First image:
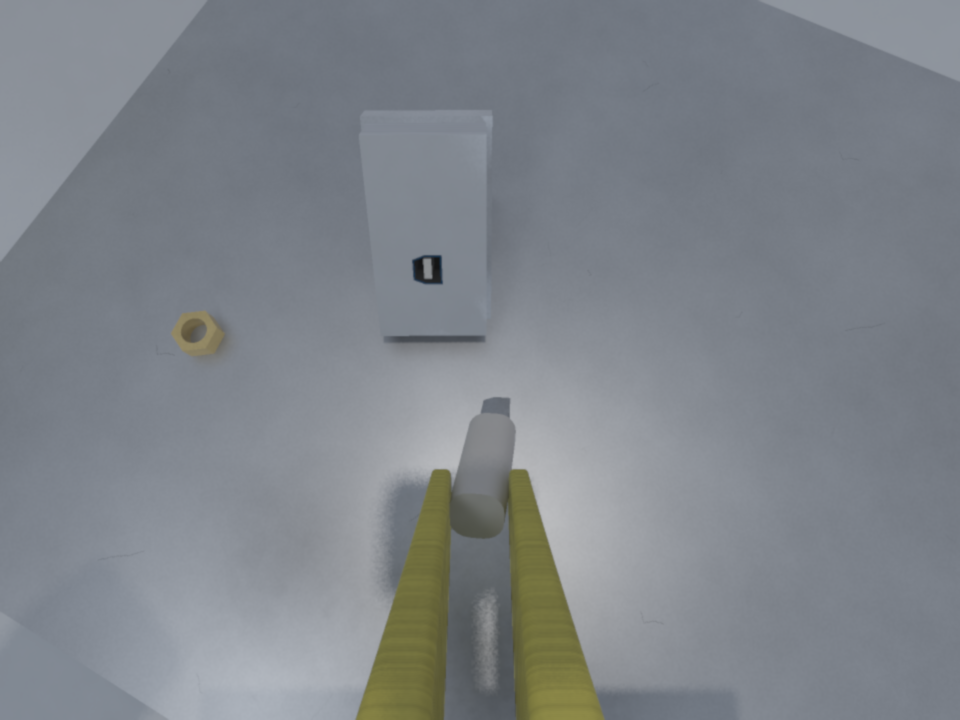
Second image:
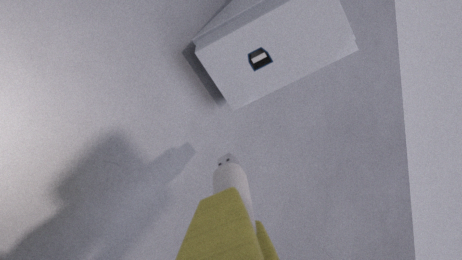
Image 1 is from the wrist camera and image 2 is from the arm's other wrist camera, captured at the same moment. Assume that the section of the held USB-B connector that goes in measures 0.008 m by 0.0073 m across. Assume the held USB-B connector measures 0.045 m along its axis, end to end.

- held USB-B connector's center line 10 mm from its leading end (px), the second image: x=229, y=174
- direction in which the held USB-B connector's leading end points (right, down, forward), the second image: [-0.06, -0.39, 0.92]
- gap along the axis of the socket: 32.5 mm
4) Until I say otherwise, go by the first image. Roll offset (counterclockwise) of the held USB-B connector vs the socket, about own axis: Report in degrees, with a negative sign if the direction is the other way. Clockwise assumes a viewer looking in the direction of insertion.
0
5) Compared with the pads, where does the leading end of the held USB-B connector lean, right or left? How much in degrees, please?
7° right
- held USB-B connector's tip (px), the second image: x=227, y=162
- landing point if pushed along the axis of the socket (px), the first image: x=494, y=346
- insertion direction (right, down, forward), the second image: [0.00, -0.55, 0.84]
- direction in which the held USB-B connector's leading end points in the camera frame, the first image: [0.12, -0.42, 0.90]
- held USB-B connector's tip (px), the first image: x=496, y=409
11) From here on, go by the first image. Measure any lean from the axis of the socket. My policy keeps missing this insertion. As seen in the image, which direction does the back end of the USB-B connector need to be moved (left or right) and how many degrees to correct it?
Right, 7 degrees
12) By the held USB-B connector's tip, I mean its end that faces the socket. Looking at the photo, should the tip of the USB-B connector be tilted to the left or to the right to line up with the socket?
To the left.
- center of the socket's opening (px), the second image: x=259, y=58
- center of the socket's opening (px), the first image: x=427, y=270
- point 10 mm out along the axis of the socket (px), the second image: x=260, y=68
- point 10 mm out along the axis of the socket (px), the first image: x=424, y=285
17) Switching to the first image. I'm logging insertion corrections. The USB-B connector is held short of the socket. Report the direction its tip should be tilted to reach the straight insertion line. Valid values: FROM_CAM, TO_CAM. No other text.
TO_CAM
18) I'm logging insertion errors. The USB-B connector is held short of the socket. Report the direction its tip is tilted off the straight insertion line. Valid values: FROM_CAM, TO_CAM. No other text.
FROM_CAM
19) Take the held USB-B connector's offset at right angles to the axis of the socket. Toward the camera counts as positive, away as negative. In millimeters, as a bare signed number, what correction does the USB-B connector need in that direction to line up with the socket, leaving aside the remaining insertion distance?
25.3
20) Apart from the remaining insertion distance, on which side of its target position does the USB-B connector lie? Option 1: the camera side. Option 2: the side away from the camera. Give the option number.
2
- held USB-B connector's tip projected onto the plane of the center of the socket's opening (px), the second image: x=228, y=119
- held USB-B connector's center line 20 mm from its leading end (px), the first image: x=489, y=449
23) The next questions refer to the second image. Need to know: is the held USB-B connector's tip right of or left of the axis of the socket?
left
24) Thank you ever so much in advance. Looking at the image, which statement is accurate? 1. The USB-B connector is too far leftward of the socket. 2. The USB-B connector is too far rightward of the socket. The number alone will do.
1
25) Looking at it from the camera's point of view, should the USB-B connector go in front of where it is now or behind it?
front
